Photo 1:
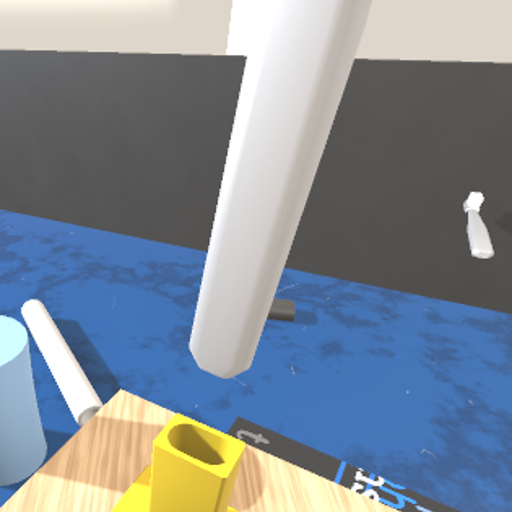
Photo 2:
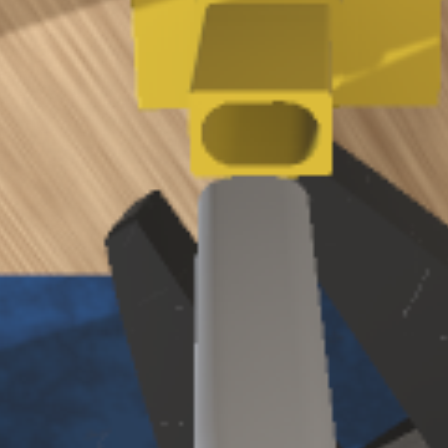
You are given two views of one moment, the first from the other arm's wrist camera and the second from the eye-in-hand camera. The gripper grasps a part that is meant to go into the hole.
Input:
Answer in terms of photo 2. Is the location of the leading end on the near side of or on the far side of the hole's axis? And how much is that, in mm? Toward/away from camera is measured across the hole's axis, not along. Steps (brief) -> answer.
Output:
Photo 2: leading end at (252, 190), hole at (260, 134)
Photo 1: leading end at (215, 368), hole at (199, 443)
Let g be the gap along the axis, d the offset away from photo 2's camera, and s the offset to the right in photo 2
s ≈ -0.4 mm
In photo 2 it looks 7.4 mm out along the axis: 0.42 g + 0.91 d = 7.4
In photo 1 it looks 17.2 mm out along the axis: 0.67 g - 0.67 d - 0.31 s = 17.2
Solving: g = 23.0 mm, d = -2.5 mm
=> 2.5 mm to the near side
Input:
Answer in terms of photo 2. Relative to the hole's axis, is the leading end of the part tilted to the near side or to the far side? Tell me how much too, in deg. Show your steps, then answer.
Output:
If it were straight, the part would be seen about 27° from end-on
It's seen about 26° from end-on
Its tail end leans 27 - 26 = 1° to the near side, so its leading end points to the far side
=> 1° to the far side
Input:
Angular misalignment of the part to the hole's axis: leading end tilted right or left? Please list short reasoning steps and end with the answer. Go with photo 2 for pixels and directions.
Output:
Leading end at (252, 190)
50 mm back along its center line: (262, 398)
If it were straight, that would be at (233, 406)
The difference has a component of 28.0 px right
At about 9.58 px/mm, that's 28.0 / 9.58 = 2.9 mm
Its tail end leans asin(2.9 / 50) = 3° that way, so its leading end points left
=> left
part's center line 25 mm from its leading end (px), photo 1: (243, 265)
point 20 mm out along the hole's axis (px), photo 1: (209, 384)
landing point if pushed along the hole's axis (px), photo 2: (259, 118)
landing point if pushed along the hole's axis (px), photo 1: (203, 436)
